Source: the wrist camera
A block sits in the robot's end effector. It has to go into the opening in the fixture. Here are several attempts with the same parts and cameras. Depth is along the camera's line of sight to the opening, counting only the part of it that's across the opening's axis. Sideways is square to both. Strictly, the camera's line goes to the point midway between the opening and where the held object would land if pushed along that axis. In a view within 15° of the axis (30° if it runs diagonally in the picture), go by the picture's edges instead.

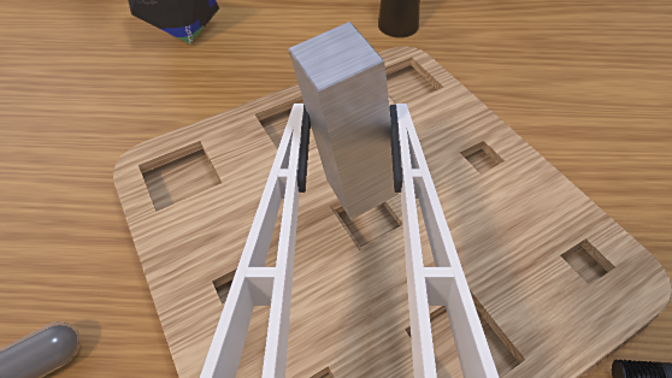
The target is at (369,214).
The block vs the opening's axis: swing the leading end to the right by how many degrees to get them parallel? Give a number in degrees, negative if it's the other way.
-6.9
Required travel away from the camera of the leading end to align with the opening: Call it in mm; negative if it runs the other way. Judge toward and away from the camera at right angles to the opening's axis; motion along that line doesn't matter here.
+5.3
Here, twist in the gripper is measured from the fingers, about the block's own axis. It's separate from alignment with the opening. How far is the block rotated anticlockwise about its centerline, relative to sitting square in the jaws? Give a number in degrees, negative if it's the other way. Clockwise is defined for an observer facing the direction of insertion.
+27.7
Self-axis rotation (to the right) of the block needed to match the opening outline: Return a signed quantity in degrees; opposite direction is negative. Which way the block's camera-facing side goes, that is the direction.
+3.4
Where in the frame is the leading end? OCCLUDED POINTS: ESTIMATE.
(362,187)
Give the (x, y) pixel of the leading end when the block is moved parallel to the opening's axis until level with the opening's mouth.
(361,225)
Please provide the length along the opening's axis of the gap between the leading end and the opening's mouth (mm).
24.6 mm

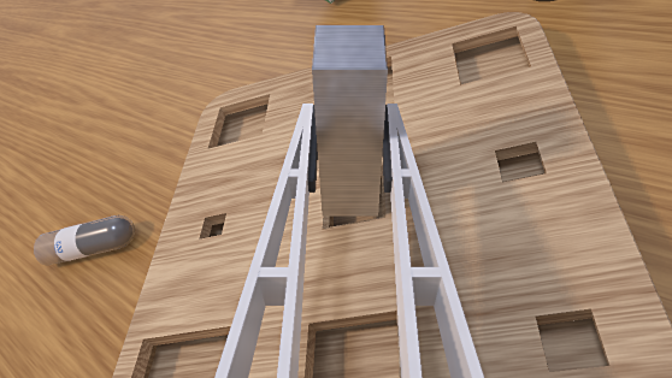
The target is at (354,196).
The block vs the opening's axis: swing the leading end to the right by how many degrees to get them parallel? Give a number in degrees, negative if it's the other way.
+17.7
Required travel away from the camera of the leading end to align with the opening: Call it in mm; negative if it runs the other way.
+1.6
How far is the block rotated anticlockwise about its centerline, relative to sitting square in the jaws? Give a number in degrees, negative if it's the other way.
0.0
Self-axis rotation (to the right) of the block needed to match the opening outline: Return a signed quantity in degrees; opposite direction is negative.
-0.9
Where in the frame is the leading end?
(350,194)
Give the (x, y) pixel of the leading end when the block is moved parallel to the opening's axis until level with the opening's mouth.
(354,200)
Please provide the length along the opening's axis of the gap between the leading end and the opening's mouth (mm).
3.9 mm

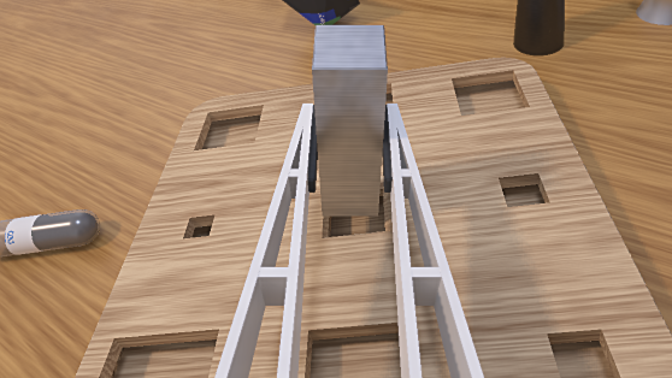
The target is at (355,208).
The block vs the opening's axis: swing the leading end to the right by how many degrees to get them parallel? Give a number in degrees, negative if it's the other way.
+8.3
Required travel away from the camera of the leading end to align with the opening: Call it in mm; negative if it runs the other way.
-2.2
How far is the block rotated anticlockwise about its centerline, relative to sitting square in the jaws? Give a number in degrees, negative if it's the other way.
0.0
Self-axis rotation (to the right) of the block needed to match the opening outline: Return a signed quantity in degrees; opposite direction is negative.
+0.3
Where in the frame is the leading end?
(350,194)
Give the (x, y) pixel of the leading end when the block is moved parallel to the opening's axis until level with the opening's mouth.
(352,204)
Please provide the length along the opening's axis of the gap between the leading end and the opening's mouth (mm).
5.7 mm

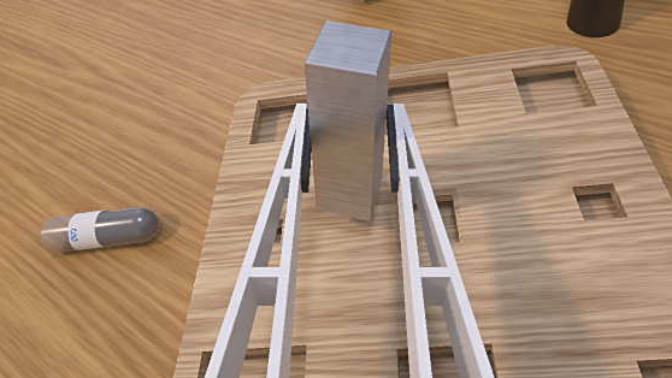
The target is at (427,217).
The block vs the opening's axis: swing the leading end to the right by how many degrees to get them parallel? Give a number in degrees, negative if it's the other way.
+9.5
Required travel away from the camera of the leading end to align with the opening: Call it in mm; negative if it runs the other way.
-7.9
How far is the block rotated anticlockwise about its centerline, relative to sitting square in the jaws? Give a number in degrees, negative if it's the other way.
-14.5
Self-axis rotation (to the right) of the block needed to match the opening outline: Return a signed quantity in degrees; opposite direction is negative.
+14.5
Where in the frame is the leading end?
(350,194)
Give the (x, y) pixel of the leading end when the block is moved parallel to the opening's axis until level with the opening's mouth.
(355,212)
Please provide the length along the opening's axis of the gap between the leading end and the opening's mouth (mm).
11.7 mm

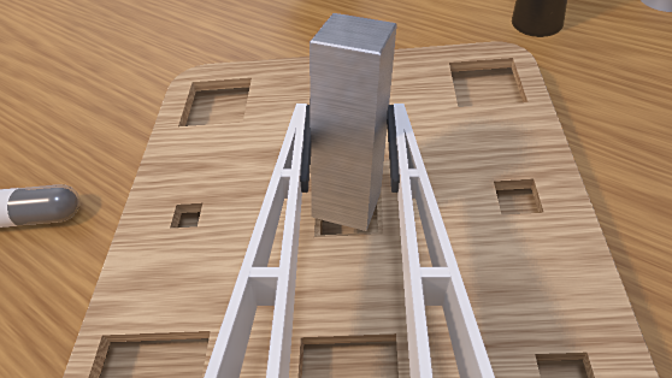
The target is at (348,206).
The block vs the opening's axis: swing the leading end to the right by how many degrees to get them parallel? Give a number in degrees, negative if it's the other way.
+9.3
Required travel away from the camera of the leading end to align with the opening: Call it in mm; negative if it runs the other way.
+2.2
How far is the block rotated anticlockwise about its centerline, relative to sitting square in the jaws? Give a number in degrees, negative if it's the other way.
-16.8
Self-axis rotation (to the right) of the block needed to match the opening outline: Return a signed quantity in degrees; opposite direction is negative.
+16.5
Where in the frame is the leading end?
(347,205)
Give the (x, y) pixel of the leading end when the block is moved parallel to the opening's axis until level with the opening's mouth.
(348,211)
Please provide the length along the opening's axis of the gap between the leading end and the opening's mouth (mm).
4.0 mm

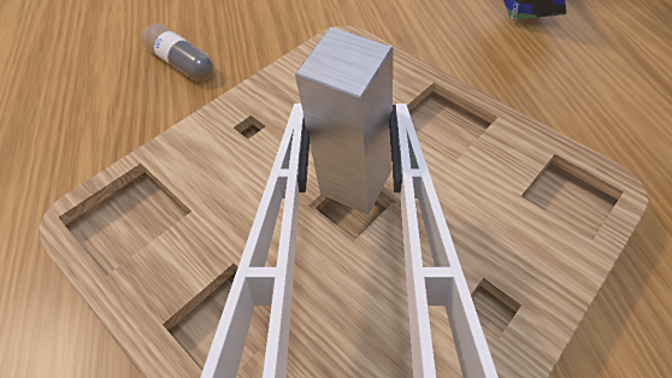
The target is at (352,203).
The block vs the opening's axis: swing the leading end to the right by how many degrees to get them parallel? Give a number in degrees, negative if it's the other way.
-2.9
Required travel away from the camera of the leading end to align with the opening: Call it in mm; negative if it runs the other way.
-2.6
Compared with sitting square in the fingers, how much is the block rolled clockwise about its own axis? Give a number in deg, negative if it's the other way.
+27.1
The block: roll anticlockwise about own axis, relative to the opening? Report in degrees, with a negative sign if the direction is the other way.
+14.5
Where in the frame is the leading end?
(356,183)
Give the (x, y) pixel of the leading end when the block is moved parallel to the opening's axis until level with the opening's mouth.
(356,198)
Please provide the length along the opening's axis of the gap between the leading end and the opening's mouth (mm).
9.1 mm
